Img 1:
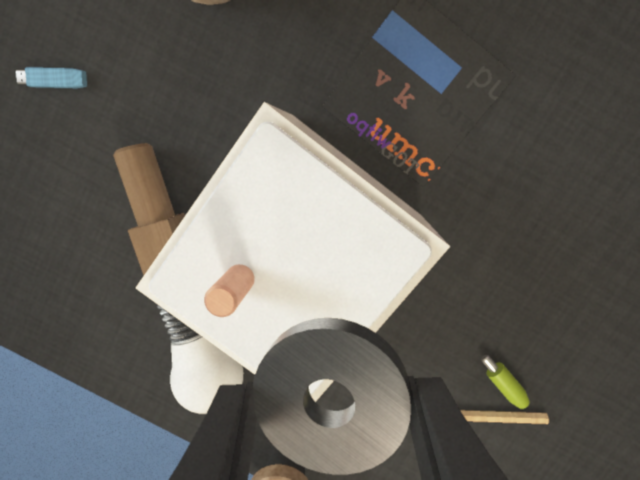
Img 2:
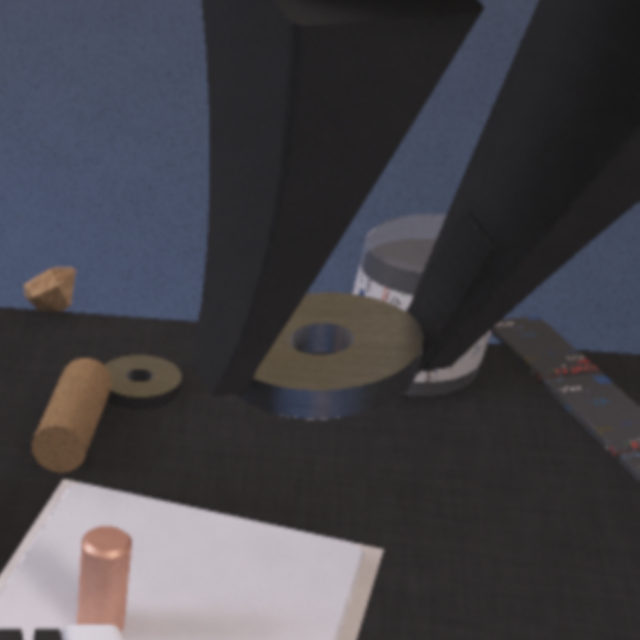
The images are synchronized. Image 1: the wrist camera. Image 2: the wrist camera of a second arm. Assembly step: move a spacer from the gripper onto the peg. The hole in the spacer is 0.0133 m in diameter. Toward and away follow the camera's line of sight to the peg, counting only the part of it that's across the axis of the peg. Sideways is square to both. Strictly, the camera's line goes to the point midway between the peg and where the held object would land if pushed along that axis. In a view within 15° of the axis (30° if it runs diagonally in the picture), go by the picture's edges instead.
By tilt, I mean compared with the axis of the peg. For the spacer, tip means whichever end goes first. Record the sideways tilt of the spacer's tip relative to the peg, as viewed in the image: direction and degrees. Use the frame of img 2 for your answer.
Right, 6°
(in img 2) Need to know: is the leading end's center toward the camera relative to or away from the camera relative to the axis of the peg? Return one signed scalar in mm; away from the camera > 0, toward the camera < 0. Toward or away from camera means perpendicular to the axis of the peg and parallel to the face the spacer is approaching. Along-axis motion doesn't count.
14
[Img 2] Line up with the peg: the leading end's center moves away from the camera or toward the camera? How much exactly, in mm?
Toward, 14 mm
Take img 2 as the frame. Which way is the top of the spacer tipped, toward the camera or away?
toward
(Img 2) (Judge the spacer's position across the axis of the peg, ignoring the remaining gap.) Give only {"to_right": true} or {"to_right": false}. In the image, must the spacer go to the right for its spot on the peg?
{"to_right": false}
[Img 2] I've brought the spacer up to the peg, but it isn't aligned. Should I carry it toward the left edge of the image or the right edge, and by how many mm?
The left edge, 42 mm
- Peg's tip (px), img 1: [219, 302]
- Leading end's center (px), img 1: [333, 388]
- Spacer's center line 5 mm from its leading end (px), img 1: [330, 398]
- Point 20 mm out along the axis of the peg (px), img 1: [201, 324]
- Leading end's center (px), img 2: [318, 367]
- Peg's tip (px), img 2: [107, 538]
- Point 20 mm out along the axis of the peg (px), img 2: [112, 472]
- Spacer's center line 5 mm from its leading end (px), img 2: [320, 348]
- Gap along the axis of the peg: 44 mm
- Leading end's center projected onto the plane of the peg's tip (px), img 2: [284, 524]
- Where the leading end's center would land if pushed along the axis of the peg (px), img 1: [339, 322]
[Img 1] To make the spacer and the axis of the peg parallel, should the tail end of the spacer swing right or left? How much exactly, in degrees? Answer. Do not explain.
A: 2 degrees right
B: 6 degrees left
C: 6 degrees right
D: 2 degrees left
C
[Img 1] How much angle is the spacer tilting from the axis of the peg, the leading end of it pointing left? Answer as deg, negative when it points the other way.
-6
